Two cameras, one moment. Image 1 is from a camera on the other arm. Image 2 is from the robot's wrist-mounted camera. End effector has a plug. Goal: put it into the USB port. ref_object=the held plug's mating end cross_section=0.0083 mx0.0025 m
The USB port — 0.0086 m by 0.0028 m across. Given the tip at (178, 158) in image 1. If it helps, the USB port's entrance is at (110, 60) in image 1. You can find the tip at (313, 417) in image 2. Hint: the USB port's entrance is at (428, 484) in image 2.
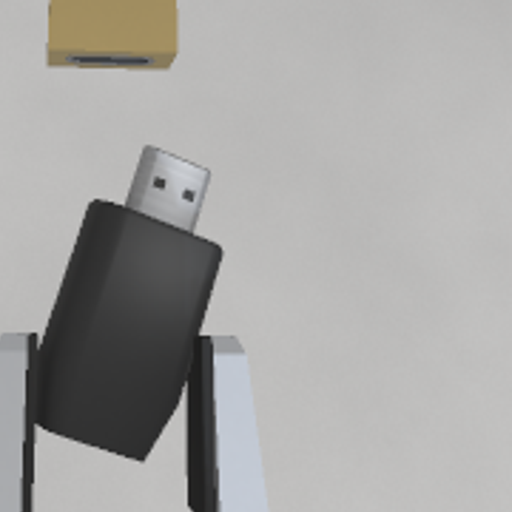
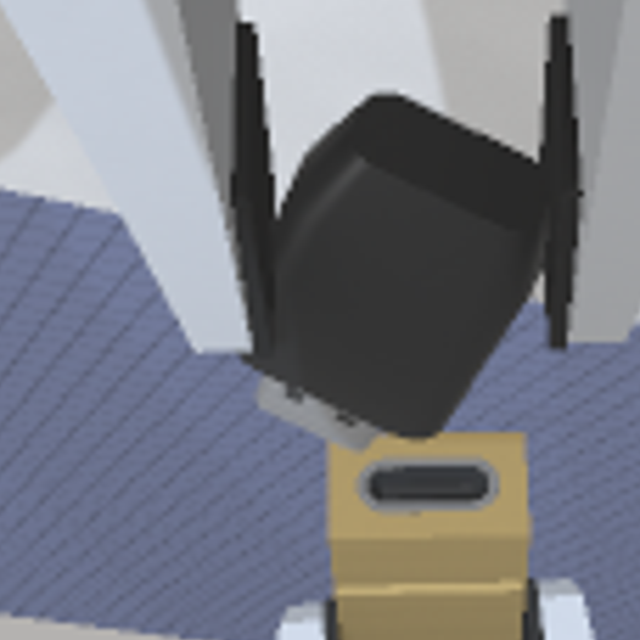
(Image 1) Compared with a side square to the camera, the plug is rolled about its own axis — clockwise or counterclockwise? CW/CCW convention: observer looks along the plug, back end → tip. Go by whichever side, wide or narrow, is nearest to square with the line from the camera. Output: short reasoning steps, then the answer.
Across its tip, its midline runs from (145, 144) to (210, 172)
Square to the camera, that would run from (142, 145) to (215, 171)
So it's rolled about 25° clockwise
Answer: clockwise

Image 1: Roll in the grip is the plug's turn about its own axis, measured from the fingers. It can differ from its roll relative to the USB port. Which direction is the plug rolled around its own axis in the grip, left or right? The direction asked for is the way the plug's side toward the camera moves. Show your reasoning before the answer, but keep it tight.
Across its tip, its midline runs from (145, 144) to (210, 172)
Square in the fingers, that would run from (142, 145) to (214, 171)
So it's rolled about 20° right
Answer: right

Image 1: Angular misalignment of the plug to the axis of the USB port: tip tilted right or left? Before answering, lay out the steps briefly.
Tip at (178, 158)
20 mm back along its center line: (117, 349)
If it were straight, that would be at (180, 361)
The difference has a component of 62.8 px left
At about 9.97 px/mm, that's 62.8 / 9.97 = 6.3 mm
Its back end leans asin(6.3 / 20) = 18° that way, so its tip points right
Answer: right

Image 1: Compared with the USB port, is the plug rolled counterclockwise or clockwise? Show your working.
Across its tip, its midline runs from (145, 144) to (210, 172)
Matched to the USB port, that would run from (142, 145) to (214, 171)
So it's rolled about 21° clockwise
Answer: clockwise

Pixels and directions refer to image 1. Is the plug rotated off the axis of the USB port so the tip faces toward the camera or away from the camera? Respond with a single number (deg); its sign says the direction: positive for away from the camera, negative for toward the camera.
0

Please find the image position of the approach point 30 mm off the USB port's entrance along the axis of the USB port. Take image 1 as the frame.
(106, 355)

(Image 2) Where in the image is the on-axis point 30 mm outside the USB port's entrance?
(425, 254)

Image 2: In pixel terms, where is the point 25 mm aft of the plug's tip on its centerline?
(431, 200)

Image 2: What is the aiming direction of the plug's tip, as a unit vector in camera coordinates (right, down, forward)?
[-0.31, 0.54, 0.78]

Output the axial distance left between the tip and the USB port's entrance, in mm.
10.5 mm

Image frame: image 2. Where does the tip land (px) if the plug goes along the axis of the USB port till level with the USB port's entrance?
(321, 488)

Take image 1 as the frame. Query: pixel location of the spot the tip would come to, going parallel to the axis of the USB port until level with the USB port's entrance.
(177, 61)
